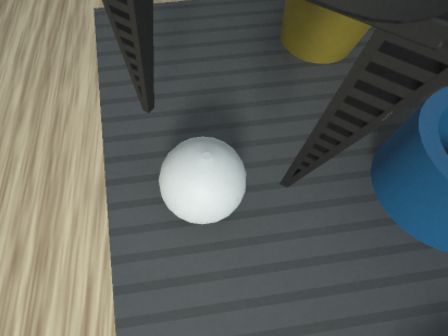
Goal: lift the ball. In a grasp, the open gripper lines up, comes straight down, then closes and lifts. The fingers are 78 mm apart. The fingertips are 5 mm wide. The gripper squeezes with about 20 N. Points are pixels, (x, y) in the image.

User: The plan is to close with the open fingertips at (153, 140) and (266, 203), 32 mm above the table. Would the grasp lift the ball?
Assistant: Yes.
